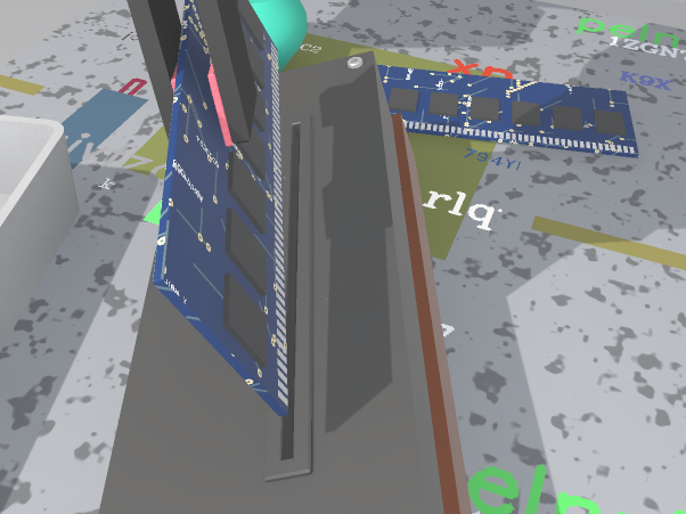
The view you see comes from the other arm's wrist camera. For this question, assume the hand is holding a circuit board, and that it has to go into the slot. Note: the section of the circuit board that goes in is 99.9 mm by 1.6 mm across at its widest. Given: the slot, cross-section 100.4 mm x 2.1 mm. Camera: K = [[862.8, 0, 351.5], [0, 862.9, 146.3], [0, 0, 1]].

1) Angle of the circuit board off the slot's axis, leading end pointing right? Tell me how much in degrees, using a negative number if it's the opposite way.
10
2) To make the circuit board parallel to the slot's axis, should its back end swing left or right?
right
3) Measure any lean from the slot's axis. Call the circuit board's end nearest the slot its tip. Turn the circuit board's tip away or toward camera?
toward
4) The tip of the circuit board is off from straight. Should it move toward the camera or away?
toward
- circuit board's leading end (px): [279, 196]
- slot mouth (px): [292, 254]
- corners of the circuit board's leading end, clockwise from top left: [272, 59], [278, 56], [288, 400], [279, 403]
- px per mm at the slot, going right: 4.7
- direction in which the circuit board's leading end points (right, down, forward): [0.38, 0.66, 0.65]
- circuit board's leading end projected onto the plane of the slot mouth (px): [300, 251]
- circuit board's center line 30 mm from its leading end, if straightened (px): [231, 74]
